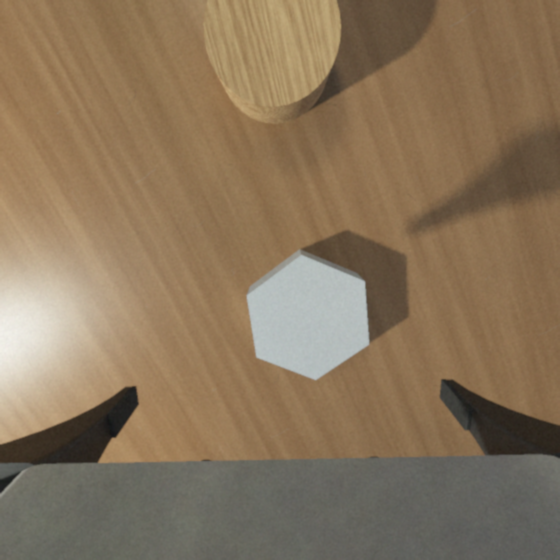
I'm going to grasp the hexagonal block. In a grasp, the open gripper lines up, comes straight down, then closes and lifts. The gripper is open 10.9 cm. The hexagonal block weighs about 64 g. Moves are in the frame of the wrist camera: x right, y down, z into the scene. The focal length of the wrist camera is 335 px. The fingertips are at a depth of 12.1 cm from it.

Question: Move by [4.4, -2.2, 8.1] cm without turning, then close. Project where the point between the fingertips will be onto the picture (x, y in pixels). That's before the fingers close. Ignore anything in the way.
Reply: [357, 309]

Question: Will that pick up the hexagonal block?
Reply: No

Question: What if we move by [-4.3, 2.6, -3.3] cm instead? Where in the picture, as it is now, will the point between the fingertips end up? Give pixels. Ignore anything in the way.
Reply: [128, 534]

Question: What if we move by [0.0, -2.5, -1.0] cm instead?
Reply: [288, 326]
